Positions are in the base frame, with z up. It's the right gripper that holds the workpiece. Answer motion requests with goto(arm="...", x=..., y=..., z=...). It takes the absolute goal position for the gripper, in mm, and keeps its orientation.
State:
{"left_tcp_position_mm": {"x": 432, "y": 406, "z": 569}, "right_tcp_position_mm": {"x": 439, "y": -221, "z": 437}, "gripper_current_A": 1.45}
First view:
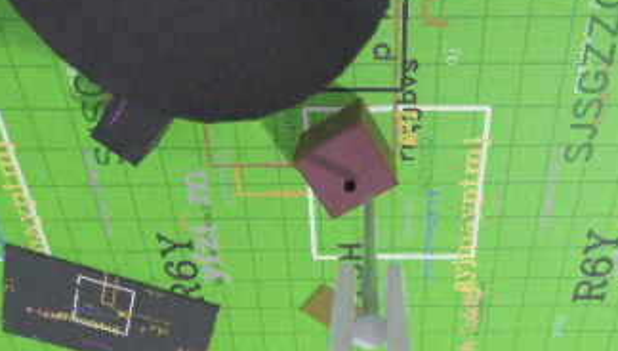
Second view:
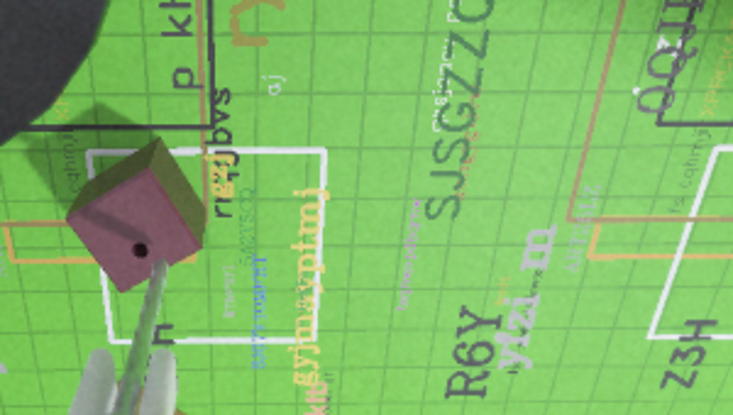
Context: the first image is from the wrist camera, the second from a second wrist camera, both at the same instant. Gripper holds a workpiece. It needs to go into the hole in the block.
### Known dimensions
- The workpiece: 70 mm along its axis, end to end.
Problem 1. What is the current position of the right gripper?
{"x": 439, "y": -221, "z": 437}

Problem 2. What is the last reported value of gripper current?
1.45 A
